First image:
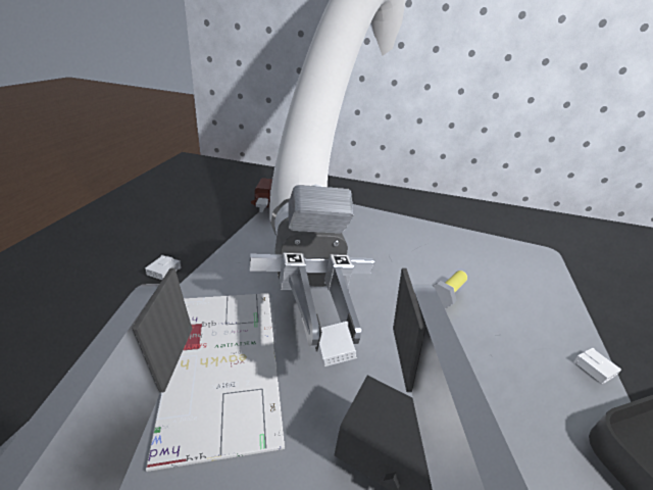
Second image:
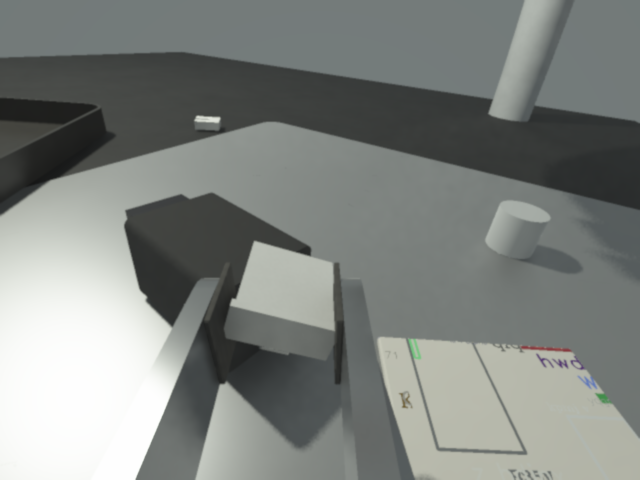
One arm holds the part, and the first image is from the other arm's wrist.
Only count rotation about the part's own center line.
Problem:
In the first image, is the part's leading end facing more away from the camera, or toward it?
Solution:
Toward
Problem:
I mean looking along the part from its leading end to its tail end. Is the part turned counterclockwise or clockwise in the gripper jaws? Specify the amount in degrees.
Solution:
18.8 degrees counterclockwise
